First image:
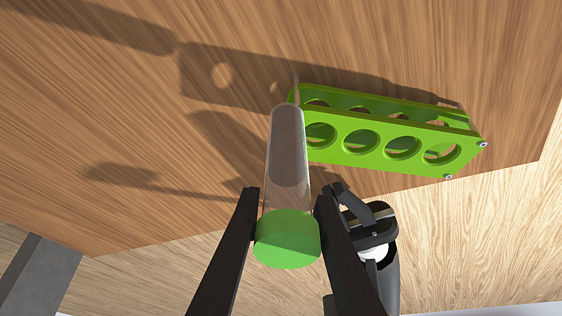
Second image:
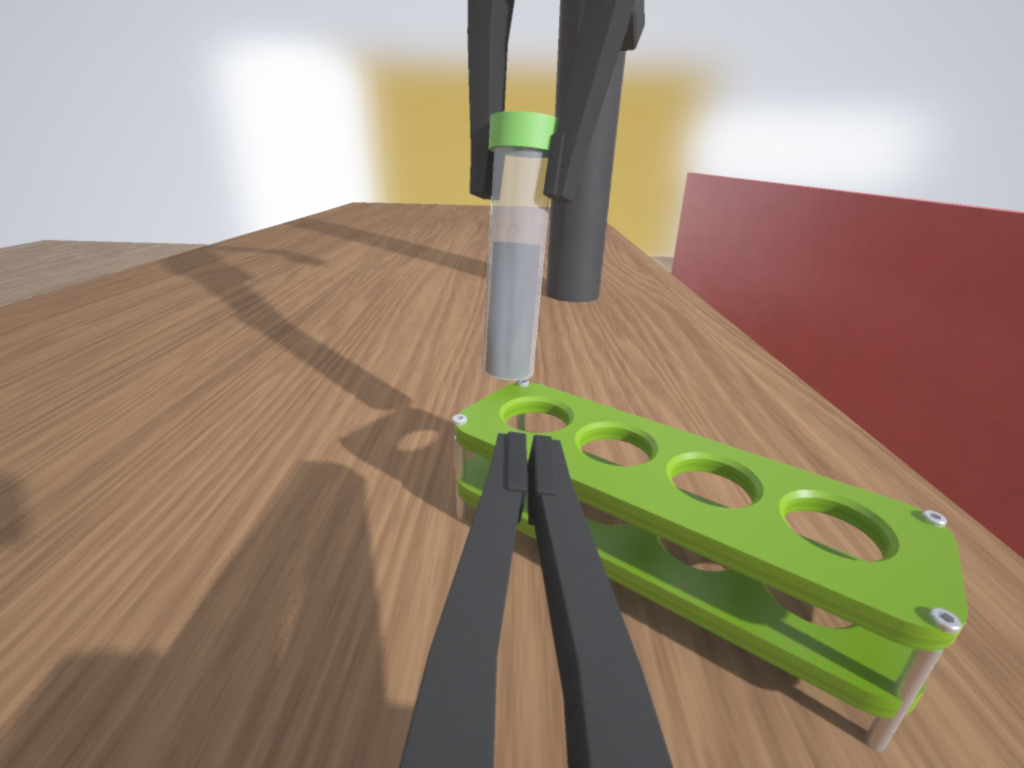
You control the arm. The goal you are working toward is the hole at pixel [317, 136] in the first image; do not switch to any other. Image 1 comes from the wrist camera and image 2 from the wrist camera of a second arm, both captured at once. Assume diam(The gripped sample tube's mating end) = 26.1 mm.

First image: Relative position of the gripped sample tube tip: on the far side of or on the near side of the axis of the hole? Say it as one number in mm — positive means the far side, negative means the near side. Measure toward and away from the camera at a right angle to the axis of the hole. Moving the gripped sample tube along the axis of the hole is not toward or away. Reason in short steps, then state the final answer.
The first image: tip at (286, 116), hole at (317, 136)
The second image: tip at (506, 374), hole at (536, 413)
Let g be the gap along the axis, d the offset away from the first image's camera, and s the offset to the right in the first image
s ≈ -23.7 mm
In the first image it looks -18.2 mm out along the axis: 0.71 g + 0.7 d + 0.05 s = -18.2
In the second image it looks 18.8 mm out along the axis: 0.87 g - 0.47 d - 0.12 s = 18.8
Solving: g = 3.4 mm, d = -27.7 mm
Final answer: -27.7
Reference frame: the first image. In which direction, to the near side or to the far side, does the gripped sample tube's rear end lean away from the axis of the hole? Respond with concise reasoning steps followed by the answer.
If it were straight, the gripped sample tube would be seen about 41° from end-on
It's seen about 32° from end-on
Its rear end leans 41 - 32 = 9° to the near side, so its tip points to the far side
Final answer: near side
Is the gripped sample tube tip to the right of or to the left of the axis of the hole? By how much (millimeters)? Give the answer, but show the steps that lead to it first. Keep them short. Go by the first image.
Tip at (286, 116), hole at (317, 136)
Gap along the axis ≈ 3.2 mm
Pushed straight in, it lands at (286, 113)
Its miss has a component of 29.5 px left
Scale that way ≈ 1.24 px/mm
Offset = 29.5 / 1.24 = 23.8 mm
Final answer: left, 23.8 mm
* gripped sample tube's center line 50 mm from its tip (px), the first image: (286, 159)
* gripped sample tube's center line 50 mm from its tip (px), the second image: (514, 273)
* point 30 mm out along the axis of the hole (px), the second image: (539, 350)
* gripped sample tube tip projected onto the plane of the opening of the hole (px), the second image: (506, 380)
